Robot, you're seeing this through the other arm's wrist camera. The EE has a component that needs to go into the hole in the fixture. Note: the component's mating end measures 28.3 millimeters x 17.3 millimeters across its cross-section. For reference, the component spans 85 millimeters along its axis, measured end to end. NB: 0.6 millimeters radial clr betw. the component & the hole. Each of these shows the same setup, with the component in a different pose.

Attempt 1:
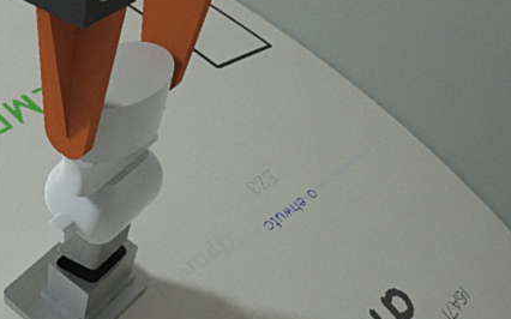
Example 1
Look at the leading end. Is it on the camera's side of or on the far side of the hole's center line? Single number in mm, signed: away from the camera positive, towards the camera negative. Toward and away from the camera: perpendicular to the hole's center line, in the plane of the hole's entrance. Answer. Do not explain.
0.3
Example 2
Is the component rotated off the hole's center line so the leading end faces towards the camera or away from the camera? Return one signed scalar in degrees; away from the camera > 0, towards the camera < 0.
0
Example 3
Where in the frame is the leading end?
(95, 243)
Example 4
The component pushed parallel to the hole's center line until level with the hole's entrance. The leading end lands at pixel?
(93, 253)

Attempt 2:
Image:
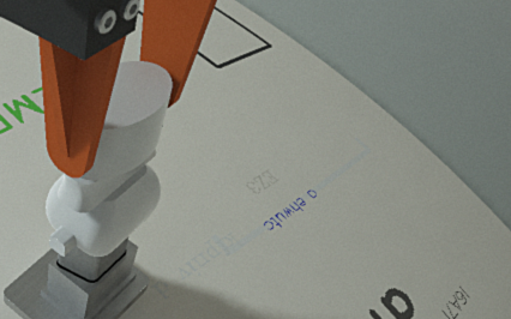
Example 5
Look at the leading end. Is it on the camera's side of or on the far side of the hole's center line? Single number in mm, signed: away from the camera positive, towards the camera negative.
0.0
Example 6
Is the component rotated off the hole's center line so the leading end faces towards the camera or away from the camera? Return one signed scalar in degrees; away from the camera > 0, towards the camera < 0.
0
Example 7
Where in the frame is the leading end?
(94, 254)
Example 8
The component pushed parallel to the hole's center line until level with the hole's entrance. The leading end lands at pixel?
(94, 254)

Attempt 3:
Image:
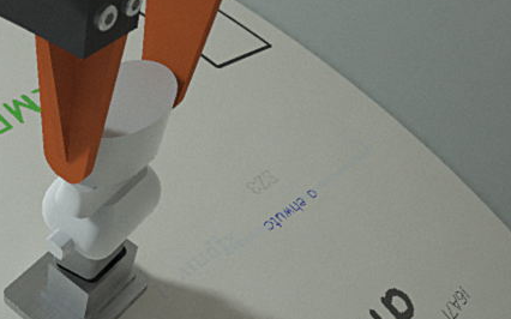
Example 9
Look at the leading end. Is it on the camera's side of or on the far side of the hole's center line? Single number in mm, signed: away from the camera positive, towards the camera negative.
-2.5
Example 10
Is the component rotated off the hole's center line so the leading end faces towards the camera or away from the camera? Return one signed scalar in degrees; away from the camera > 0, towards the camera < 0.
3
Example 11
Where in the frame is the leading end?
(91, 251)
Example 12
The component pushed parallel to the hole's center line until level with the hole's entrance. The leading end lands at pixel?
(89, 259)

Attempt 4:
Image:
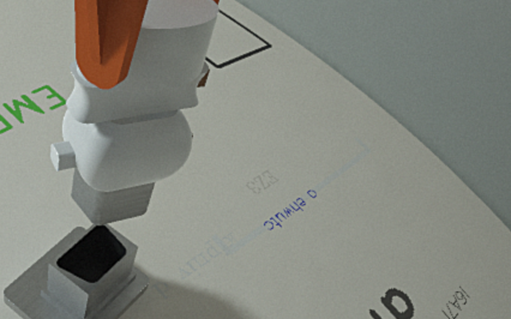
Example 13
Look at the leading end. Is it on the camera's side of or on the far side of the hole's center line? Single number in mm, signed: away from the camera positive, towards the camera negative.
5.0
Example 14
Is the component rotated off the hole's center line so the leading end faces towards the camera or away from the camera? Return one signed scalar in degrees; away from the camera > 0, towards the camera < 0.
-1
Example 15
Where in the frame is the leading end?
(112, 203)
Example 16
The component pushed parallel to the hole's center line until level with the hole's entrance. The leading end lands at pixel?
(103, 246)

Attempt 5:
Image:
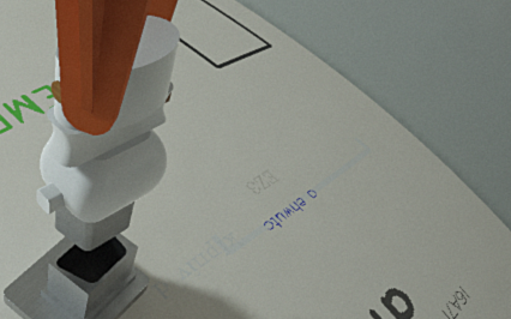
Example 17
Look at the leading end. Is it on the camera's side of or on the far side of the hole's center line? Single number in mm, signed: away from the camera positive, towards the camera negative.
1.1
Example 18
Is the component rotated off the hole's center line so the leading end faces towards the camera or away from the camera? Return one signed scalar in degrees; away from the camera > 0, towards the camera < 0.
1
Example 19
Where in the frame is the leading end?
(95, 225)
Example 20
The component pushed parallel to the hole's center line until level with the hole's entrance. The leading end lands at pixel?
(90, 251)

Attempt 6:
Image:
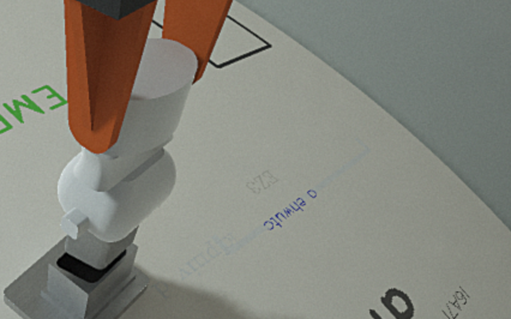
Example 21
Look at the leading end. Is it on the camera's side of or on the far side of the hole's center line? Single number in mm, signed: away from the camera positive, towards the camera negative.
-0.9
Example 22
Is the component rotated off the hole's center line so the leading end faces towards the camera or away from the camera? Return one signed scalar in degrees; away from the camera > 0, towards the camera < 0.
-2
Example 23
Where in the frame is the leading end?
(101, 243)
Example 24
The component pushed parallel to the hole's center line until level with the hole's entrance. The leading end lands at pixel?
(99, 257)

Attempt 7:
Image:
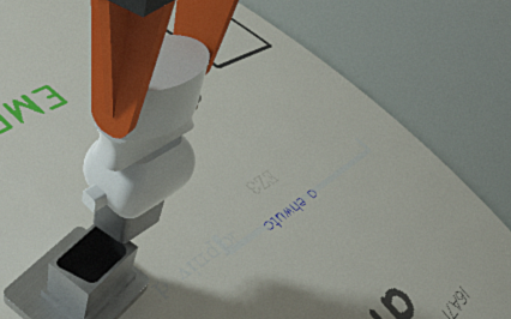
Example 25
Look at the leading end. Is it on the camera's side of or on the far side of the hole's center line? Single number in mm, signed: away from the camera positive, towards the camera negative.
20.0
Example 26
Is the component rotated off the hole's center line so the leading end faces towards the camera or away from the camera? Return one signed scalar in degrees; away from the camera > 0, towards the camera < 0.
2
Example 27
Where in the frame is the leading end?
(128, 220)
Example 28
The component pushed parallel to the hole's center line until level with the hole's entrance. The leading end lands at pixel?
(128, 223)
